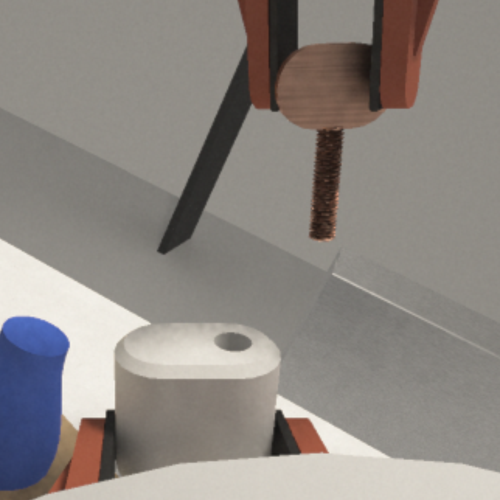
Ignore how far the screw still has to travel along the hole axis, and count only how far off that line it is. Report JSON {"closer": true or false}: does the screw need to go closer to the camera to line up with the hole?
{"closer": true}
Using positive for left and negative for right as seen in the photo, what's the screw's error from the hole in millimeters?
-12.9 mm
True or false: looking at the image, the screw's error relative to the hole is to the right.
True
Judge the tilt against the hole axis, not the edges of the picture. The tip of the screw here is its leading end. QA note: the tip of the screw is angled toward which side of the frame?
Right
